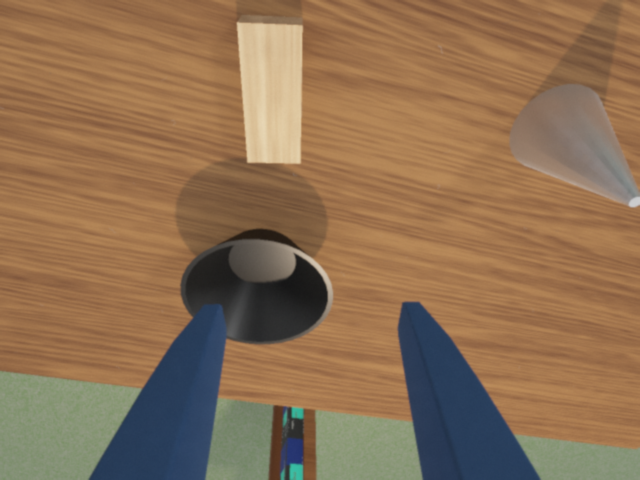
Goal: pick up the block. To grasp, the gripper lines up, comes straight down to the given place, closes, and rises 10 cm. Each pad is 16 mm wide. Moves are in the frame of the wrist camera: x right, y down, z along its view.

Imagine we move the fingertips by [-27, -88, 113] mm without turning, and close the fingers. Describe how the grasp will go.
It's held firmly, and lifts cleanly.
